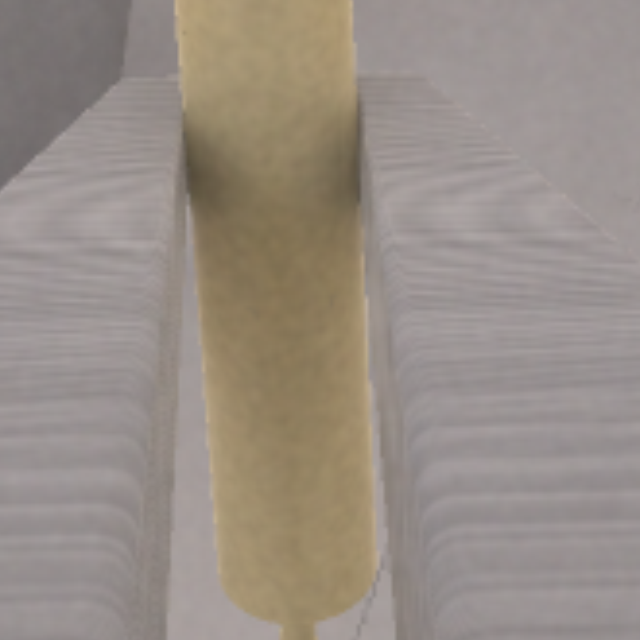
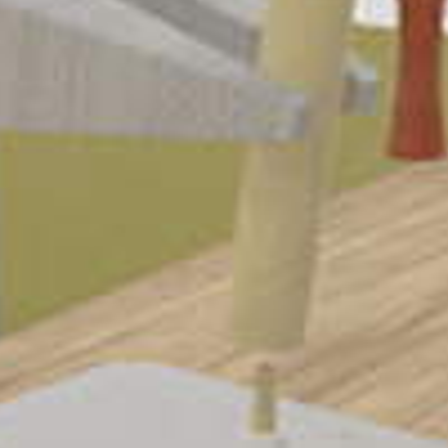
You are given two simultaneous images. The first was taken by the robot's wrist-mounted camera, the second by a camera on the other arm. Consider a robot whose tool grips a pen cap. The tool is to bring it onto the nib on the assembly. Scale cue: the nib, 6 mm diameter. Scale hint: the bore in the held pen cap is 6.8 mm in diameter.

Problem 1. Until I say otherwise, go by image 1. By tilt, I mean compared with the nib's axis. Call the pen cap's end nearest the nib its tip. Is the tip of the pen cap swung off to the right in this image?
Yes.
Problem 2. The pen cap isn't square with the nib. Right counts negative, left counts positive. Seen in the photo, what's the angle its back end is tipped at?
2.2°
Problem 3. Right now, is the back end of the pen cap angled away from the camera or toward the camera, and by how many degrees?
Away from the camera, 7.6 degrees
